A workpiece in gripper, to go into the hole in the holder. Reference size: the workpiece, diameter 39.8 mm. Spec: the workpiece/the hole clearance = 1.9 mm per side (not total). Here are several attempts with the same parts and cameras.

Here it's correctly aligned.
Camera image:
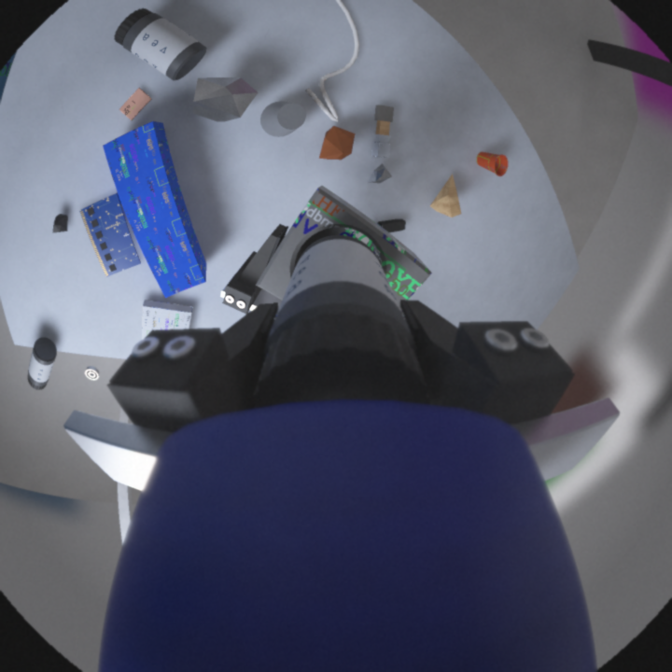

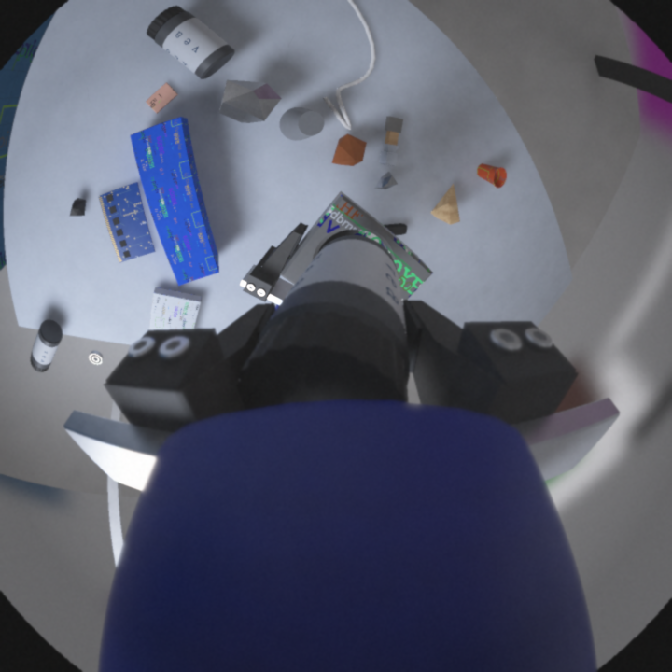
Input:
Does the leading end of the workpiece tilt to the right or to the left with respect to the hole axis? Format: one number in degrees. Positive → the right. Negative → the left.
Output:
9

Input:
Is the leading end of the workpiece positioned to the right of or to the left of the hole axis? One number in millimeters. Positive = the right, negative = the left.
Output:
0
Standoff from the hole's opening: 26 mm

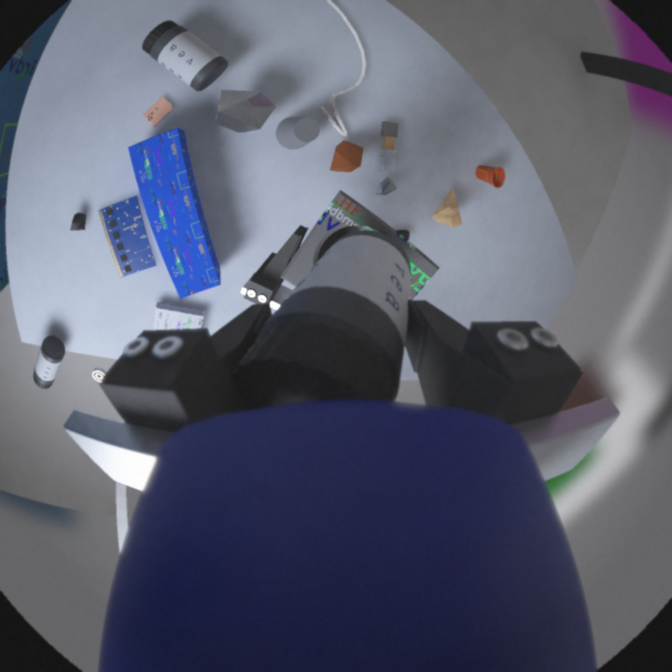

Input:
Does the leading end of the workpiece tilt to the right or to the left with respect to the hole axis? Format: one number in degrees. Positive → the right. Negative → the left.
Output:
18

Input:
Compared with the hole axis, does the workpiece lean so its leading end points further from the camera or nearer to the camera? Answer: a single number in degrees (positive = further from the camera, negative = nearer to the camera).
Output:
-2

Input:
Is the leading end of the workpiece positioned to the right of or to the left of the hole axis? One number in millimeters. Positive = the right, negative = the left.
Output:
5
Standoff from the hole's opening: 22 mm

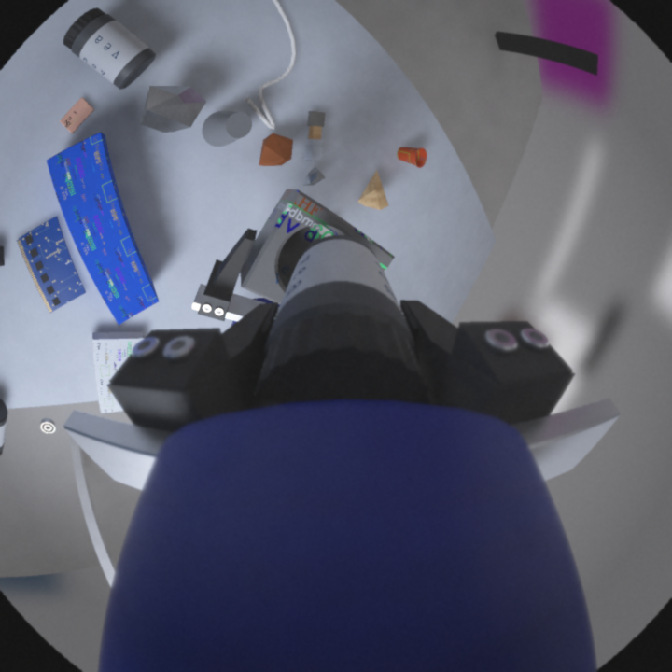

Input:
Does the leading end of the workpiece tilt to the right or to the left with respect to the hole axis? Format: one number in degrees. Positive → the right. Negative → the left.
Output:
19

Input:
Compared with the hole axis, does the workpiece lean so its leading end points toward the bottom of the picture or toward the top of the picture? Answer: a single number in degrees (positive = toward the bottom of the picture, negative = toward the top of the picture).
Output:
-1

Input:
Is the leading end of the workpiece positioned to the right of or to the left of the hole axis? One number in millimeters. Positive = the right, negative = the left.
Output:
4
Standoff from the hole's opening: 22 mm

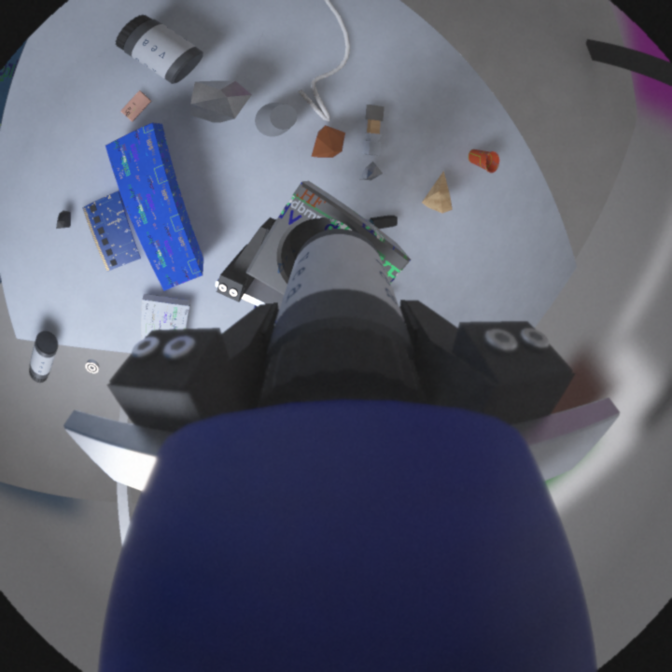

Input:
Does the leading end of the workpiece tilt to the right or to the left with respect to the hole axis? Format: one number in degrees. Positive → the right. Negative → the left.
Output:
0

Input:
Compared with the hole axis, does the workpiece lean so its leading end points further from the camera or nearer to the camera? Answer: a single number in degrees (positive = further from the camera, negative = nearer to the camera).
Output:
-5

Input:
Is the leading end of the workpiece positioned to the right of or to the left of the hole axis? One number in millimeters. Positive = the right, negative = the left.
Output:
9
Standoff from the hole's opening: 17 mm

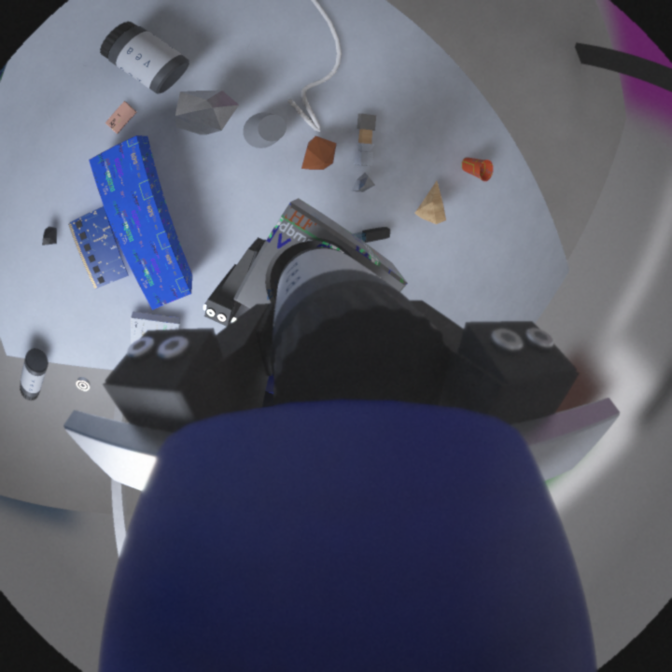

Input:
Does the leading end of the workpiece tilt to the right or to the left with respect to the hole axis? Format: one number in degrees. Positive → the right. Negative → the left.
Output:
-7

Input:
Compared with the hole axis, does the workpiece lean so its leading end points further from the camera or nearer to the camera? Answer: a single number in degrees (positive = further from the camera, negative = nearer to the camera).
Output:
8

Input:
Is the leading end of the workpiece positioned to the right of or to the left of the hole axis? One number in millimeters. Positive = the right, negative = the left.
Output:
4
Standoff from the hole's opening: 4 mm

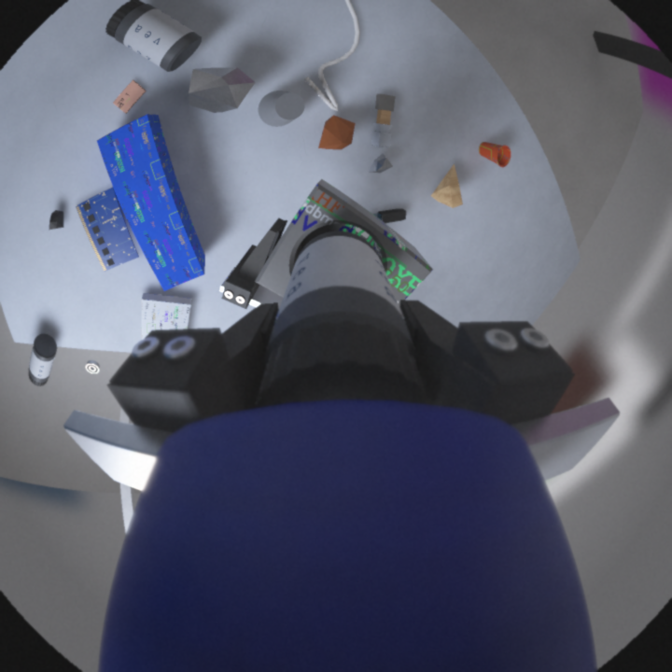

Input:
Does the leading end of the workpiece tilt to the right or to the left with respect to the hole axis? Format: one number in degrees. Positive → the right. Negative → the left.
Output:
0

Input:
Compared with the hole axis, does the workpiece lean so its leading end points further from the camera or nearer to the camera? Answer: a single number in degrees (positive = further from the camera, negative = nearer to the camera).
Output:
0

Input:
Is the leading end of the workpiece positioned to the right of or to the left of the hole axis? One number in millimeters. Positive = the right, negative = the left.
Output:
0
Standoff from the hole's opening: 4 mm

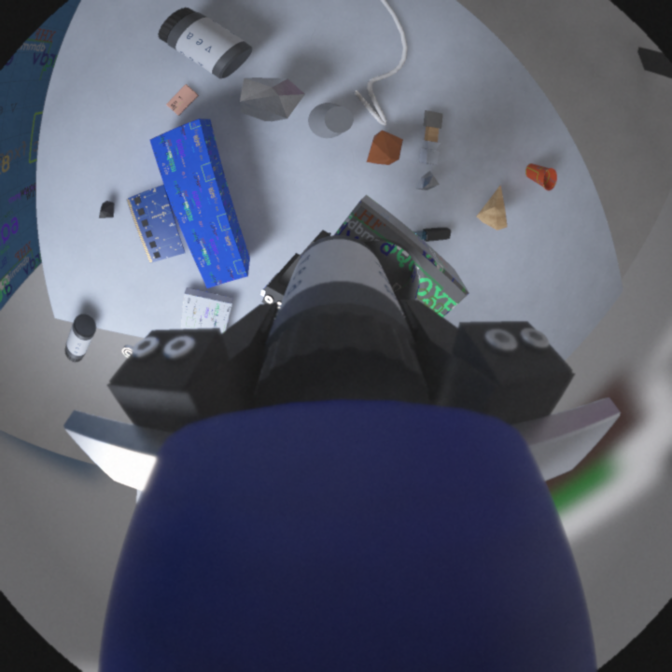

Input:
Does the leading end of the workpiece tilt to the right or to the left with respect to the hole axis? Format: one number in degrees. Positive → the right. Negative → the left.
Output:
-10

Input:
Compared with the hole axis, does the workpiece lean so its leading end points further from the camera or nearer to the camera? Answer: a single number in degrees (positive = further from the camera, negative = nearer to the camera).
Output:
3

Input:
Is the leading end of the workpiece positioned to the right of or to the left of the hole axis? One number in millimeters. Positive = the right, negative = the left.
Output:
-19
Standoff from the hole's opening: 5 mm
